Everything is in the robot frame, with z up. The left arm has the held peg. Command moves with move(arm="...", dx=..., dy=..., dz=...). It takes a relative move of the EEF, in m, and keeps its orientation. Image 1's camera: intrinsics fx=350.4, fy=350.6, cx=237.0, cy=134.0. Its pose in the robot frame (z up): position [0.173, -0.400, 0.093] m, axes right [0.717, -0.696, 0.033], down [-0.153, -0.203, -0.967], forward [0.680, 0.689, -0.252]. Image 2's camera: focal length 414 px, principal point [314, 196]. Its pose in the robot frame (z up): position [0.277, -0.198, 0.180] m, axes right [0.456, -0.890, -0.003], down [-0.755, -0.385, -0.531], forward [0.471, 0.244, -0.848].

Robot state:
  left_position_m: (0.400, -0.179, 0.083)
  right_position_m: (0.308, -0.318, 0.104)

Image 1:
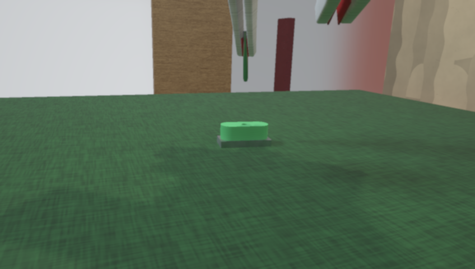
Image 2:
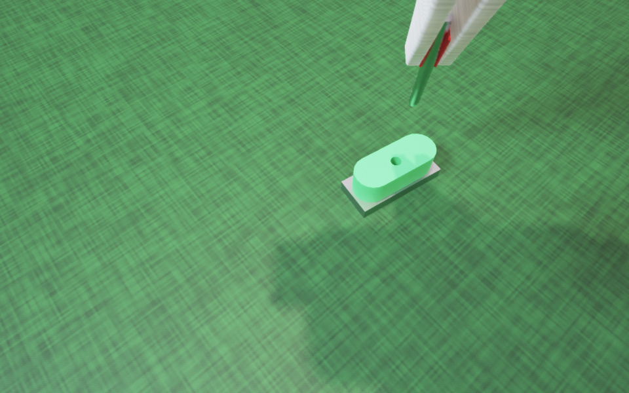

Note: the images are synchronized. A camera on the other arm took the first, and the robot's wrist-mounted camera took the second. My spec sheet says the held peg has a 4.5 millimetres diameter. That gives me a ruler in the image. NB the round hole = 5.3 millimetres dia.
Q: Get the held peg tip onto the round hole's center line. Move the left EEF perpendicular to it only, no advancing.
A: move(arm="left", dx=0.001, dy=0.001, dz=0.000)
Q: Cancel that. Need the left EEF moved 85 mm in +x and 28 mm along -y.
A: move(arm="left", dx=0.085, dy=-0.028, dz=0.000)
